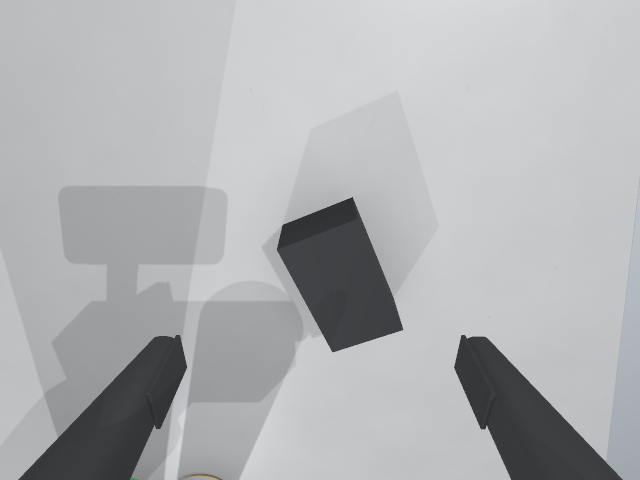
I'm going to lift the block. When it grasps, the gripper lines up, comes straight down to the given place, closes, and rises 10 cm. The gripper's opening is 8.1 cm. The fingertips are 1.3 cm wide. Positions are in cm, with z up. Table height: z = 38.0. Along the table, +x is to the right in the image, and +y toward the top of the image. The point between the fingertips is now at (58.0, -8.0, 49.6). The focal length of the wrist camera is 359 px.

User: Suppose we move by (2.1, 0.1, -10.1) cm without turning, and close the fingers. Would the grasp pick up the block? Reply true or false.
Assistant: false

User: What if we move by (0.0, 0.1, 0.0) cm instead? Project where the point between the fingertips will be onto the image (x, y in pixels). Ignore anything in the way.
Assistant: (320, 348)

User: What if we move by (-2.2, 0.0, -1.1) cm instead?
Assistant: (253, 327)

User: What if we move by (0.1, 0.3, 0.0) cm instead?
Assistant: (324, 342)

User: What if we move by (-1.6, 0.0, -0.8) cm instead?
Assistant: (268, 333)
